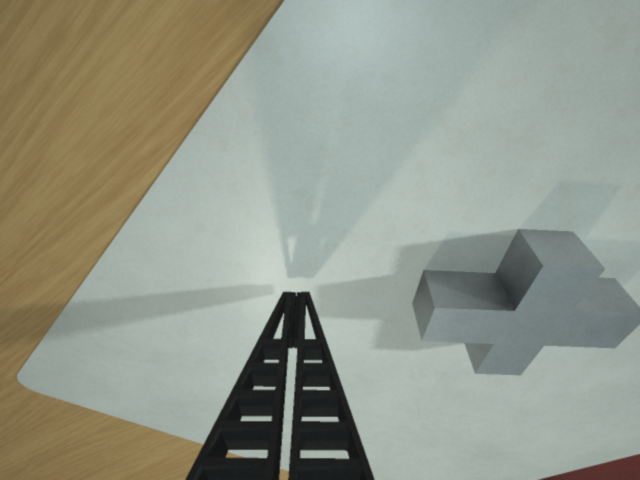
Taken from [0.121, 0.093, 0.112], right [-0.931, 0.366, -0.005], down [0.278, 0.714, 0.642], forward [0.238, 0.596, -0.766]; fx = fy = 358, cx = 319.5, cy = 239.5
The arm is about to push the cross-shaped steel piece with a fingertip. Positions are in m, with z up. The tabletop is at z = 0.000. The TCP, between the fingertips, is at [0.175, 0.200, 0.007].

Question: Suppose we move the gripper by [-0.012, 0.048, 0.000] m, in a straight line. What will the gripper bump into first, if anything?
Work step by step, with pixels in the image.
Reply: Path of the gripper's tip: [296, 296] to [356, 348]
Height above the table: 0.007 m to 0.007 m
Nothing is in the way.
Answer: Nothing

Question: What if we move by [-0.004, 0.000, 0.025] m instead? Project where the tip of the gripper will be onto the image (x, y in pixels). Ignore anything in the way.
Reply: [303, 343]
